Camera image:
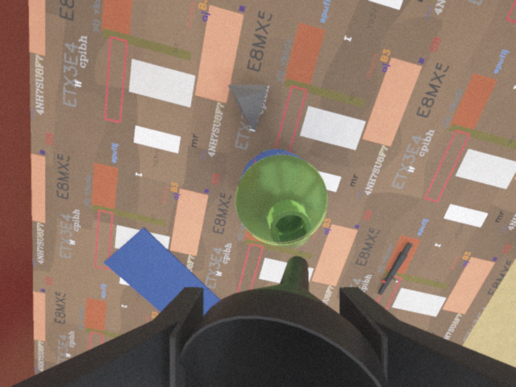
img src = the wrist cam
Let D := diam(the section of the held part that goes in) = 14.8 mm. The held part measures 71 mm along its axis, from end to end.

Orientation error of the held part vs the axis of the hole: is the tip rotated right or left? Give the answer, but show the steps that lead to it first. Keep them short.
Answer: Tip at [297, 265]
50 mm back along its center line: [285, 342]
If it were straight, that would be at [322, 349]
The difference has a component of 33.8 px left
At about 2.91 px/mm, that's 33.8 / 2.91 = 11.6 mm
Its tail end leans asin(11.6 / 50) = 13° that way, so its tip points right
So: right
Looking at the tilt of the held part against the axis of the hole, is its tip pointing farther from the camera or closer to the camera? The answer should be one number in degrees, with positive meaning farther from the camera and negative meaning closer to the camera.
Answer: 6
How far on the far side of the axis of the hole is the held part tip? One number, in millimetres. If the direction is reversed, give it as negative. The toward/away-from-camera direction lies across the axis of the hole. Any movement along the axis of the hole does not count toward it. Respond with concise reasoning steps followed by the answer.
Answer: Tip at [297, 265], hole at [291, 230]
Gap along the axis ≈ 5.5 mm
Pushed straight in, it lands at [295, 260]
Its miss has a component of 30.4 px farther from the camera
Scale that way ≈ 1.59 px/mm
Offset = 30.4 / 1.59 = 19.1 mm
So: 19.1
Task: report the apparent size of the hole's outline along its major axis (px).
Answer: 32 px
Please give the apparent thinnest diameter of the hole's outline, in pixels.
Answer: 29 px
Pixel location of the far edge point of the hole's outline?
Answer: [295, 243]
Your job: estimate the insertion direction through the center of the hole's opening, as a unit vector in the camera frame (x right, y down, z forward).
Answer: [0.00, -0.26, 0.97]
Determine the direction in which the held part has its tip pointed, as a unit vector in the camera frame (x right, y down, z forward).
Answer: [0.25, -0.23, 0.94]
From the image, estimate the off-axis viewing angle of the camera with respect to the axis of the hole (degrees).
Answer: 26°
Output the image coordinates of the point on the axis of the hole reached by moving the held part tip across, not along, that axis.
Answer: [292, 234]
